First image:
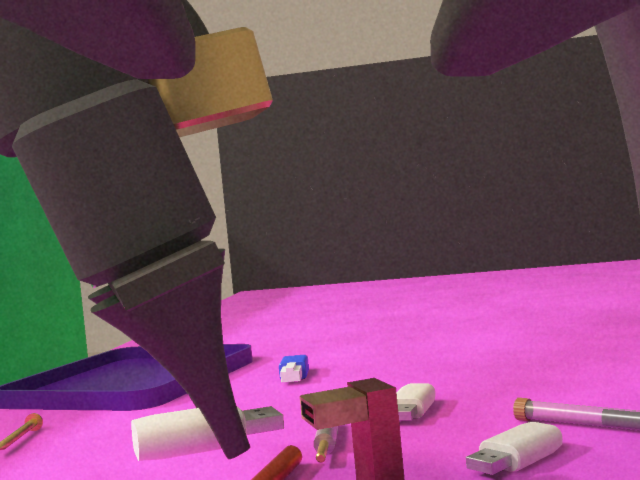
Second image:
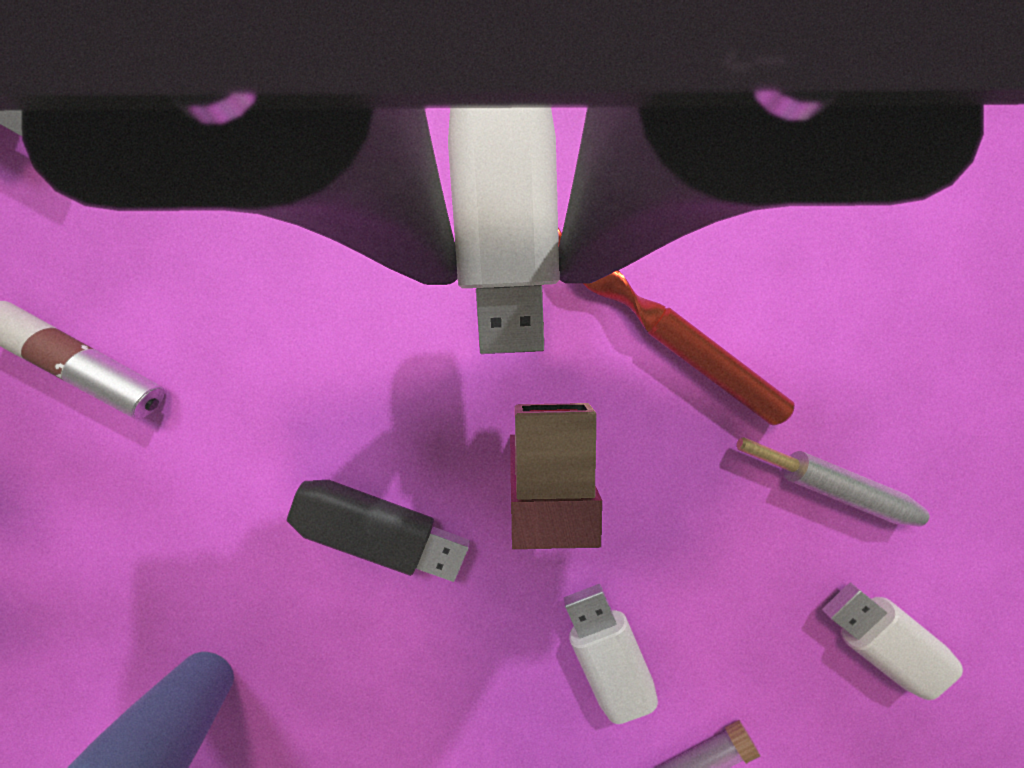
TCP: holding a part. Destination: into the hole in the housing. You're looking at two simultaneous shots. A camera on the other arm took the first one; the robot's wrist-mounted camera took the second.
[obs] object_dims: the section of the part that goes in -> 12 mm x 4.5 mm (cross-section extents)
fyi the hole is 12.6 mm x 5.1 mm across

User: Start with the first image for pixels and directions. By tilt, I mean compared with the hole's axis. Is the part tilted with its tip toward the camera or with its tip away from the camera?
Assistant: It's tilted 2° with its tip away from the camera.

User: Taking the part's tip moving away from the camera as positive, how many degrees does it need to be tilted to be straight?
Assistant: -2°

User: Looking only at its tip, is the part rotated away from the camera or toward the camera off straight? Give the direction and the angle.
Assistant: Away from the camera, 2°

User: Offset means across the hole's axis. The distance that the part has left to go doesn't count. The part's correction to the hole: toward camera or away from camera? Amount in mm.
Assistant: Away from camera, 8.5 mm.

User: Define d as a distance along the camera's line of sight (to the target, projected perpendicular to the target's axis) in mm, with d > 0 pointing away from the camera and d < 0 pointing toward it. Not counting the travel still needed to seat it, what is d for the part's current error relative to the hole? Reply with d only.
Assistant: -8.5
